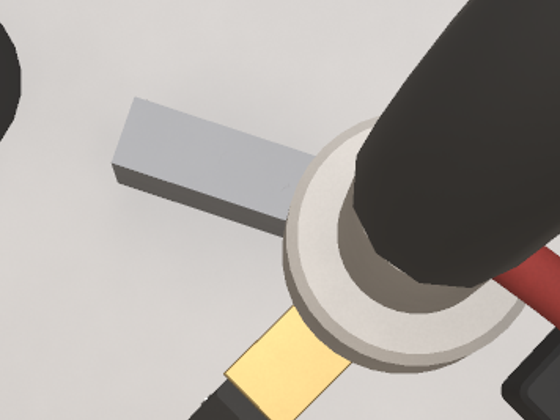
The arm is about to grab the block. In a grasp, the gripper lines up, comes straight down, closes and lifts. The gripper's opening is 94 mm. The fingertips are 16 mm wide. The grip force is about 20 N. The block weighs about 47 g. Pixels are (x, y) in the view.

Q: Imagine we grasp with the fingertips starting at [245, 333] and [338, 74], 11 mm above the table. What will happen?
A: It's held firmly, and lifts cleanly.
